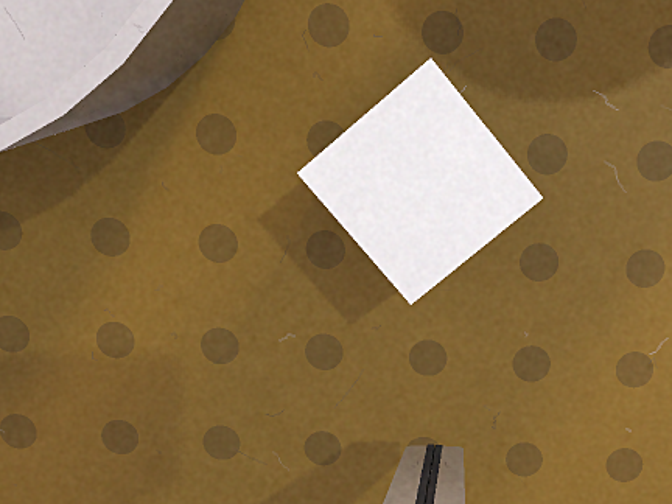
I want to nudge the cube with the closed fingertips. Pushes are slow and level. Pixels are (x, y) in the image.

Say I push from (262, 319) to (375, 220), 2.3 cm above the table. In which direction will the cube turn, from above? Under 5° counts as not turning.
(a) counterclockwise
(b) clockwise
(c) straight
c
